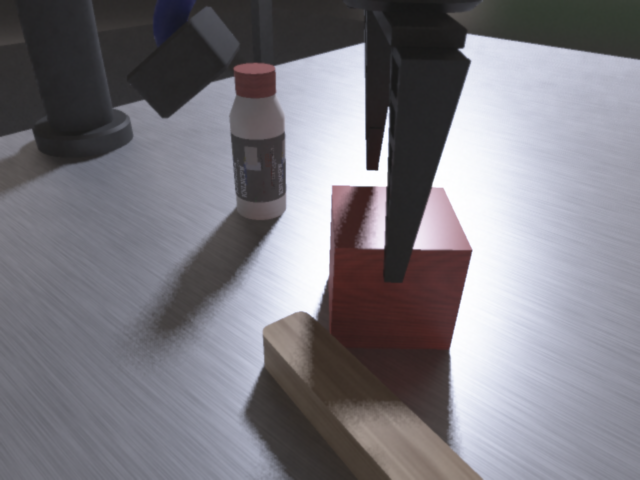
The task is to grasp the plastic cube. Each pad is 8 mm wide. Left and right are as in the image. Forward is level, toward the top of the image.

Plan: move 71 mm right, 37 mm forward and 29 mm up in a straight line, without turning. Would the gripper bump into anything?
No.
